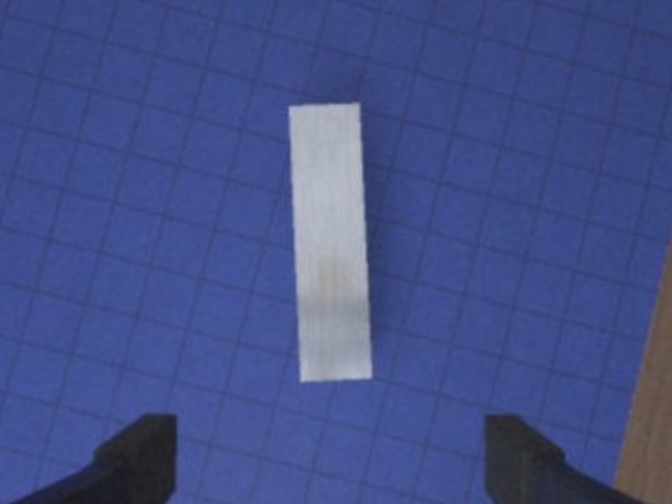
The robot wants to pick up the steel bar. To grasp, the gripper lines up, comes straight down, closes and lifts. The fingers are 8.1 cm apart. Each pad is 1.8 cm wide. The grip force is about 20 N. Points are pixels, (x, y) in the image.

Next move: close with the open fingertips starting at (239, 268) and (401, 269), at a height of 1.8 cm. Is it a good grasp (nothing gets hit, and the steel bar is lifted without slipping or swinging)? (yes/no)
yes
